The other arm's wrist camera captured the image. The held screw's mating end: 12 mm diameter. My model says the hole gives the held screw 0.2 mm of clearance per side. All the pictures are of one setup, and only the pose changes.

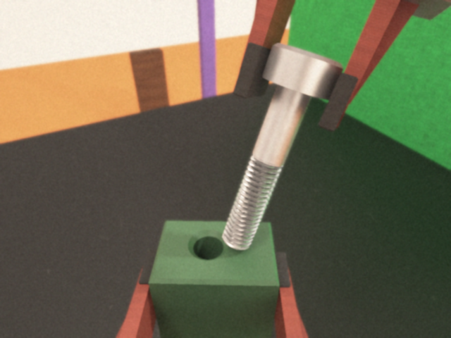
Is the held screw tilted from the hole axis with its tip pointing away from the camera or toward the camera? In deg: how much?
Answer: Toward, 10.3°
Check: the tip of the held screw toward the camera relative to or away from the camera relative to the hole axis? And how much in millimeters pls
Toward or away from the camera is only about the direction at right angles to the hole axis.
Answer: Toward, 1 mm
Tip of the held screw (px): (236, 240)

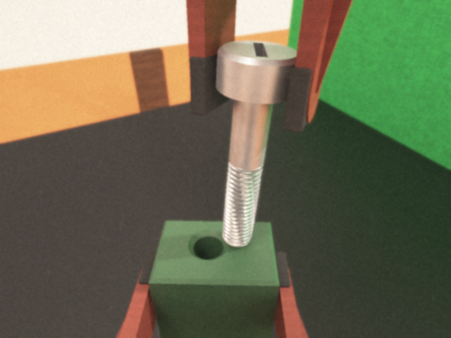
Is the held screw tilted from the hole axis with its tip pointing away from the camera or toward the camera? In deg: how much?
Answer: Away, 1.2°
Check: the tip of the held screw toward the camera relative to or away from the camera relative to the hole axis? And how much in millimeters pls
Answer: Away, 2 mm
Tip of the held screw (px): (236, 236)

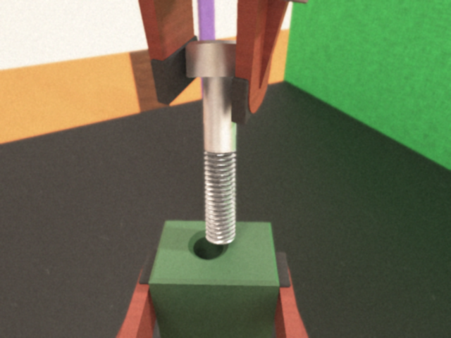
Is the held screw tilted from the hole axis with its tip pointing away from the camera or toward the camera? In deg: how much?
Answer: Toward, 17.4°
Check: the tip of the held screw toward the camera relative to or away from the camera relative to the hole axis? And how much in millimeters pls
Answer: Away, 1 mm
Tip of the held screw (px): (220, 237)

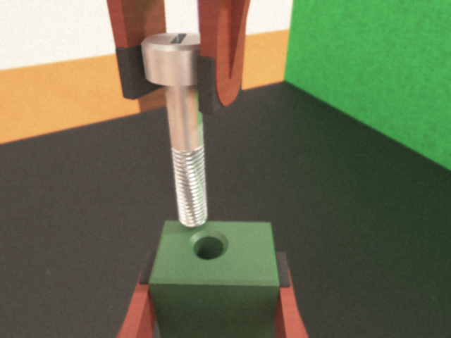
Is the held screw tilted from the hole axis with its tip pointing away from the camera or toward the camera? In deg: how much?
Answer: 0.0°
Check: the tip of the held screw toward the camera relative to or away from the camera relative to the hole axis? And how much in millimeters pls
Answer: Away, 13 mm
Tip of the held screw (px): (193, 218)

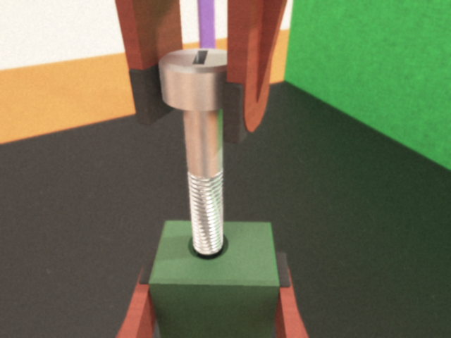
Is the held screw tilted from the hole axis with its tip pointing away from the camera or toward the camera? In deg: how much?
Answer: Away, 0.1°
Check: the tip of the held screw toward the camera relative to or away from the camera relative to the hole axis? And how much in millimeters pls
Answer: 0 mm
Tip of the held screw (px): (208, 243)
